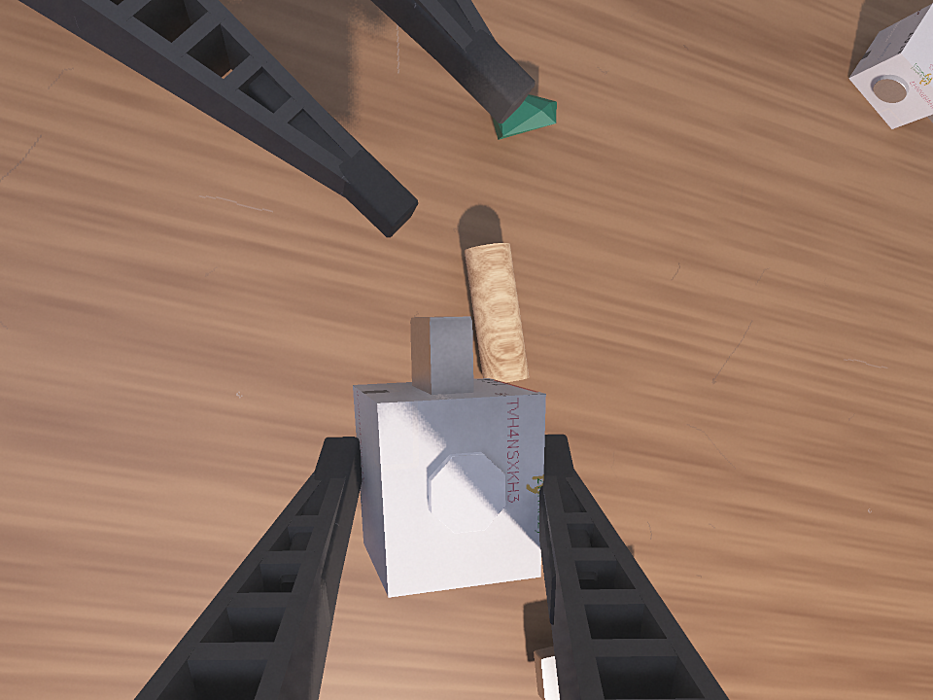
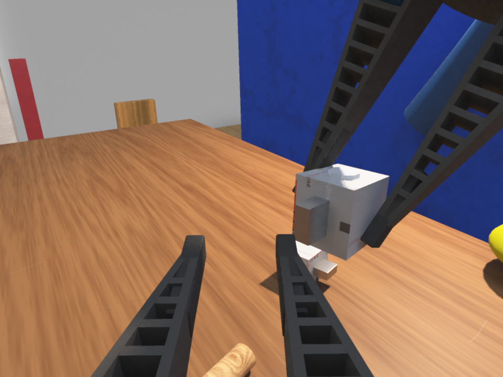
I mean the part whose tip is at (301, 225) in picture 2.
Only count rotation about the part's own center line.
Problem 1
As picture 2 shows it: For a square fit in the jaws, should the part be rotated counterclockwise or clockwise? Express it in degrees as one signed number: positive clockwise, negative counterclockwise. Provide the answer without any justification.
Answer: 17
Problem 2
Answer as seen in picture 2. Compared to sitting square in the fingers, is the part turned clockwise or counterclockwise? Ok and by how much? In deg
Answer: counterclockwise, 17 degrees
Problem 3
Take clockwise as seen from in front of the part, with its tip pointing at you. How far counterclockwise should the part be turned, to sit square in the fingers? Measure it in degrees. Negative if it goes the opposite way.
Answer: -17
